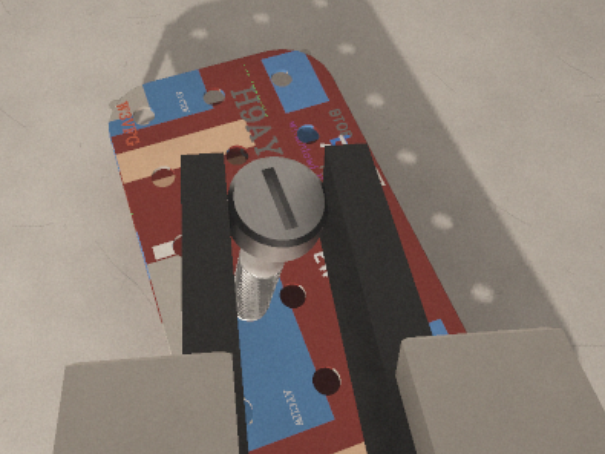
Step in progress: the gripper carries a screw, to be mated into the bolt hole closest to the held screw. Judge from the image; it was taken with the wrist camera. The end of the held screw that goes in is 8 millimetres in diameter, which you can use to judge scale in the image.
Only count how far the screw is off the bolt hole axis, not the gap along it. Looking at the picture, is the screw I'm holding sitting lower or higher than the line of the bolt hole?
higher
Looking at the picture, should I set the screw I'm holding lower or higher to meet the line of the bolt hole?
lower
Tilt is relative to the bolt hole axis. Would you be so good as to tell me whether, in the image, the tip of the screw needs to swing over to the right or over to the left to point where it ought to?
It needs to swing 5.4° over to the right.
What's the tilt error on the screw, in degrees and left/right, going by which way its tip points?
5.4° left
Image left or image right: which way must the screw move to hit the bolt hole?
Image left
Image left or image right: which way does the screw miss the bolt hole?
Image right
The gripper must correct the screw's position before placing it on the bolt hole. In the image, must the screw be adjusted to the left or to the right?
To the left
